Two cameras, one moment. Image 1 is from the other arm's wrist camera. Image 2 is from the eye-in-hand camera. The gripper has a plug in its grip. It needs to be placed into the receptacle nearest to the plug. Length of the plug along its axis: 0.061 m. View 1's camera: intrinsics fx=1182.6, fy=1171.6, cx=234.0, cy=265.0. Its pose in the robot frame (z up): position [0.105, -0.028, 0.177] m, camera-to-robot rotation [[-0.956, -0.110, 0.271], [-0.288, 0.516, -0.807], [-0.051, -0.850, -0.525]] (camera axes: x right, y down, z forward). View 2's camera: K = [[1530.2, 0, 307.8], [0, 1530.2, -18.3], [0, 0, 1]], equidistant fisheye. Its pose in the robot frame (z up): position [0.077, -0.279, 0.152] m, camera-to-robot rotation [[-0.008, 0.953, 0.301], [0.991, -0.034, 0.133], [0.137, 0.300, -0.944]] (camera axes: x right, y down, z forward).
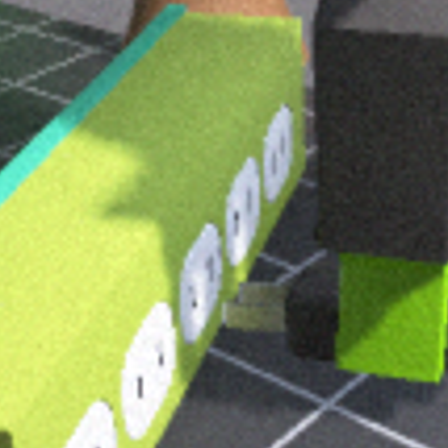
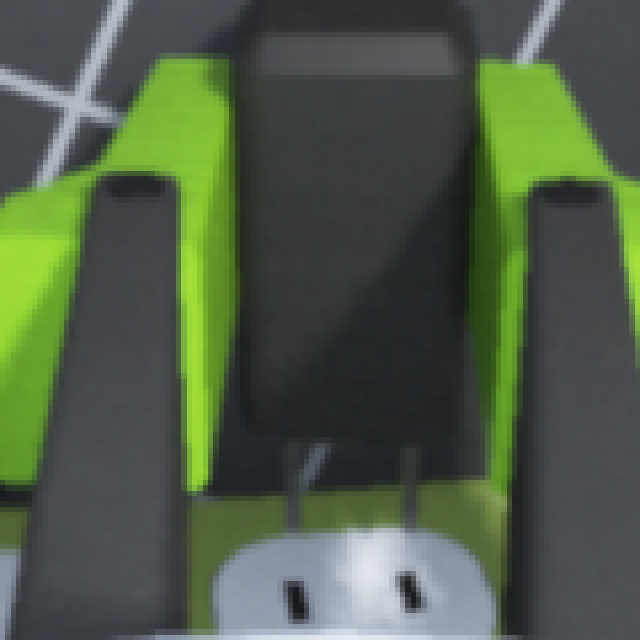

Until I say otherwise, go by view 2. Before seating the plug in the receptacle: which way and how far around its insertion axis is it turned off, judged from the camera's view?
clockwise 10°

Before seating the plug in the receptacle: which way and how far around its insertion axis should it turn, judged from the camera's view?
counterclockwise 10°

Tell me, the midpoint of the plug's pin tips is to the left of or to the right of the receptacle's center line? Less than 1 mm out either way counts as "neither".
neither

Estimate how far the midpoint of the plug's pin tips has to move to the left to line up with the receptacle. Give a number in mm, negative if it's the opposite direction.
-0.5

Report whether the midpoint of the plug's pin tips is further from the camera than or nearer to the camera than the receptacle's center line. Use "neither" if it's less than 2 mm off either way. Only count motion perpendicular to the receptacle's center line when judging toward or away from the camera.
further

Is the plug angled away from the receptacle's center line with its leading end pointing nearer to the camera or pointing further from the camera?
further

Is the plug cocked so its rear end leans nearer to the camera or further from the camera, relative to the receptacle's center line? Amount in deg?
nearer, 3 deg
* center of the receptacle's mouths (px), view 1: (201, 283)
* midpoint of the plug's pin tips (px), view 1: (232, 303)
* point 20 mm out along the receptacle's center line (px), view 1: (281, 292)
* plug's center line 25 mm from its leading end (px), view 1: (333, 311)
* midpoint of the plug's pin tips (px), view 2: (351, 518)
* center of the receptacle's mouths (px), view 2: (353, 597)
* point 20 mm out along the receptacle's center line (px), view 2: (358, 453)
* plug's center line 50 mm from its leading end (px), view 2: (354, 113)
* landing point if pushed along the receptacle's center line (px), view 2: (350, 570)
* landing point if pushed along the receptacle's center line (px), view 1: (202, 300)

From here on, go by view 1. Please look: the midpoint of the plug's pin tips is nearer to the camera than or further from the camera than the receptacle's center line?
further
